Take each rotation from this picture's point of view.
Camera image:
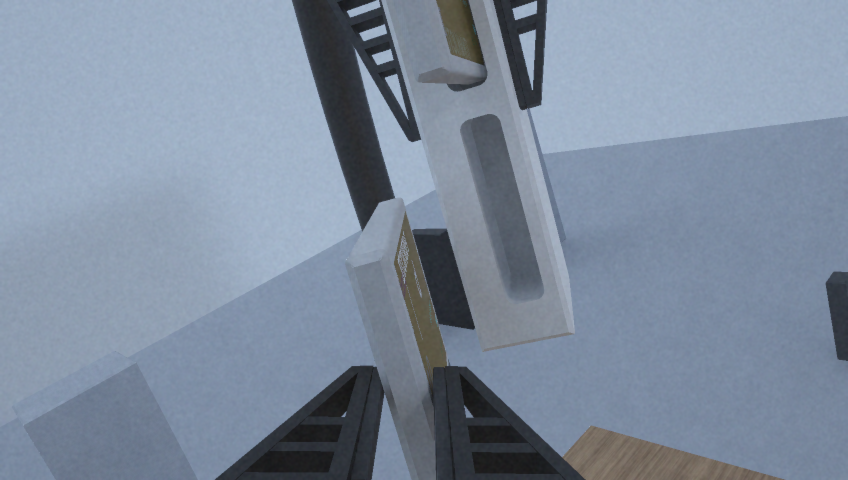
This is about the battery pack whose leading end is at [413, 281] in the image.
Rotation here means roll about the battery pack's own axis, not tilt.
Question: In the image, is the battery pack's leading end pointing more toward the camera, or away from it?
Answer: Away

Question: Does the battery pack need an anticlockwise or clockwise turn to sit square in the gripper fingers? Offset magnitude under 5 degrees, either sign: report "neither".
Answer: Clockwise

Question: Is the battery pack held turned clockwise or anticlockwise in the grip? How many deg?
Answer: 16 degrees anticlockwise
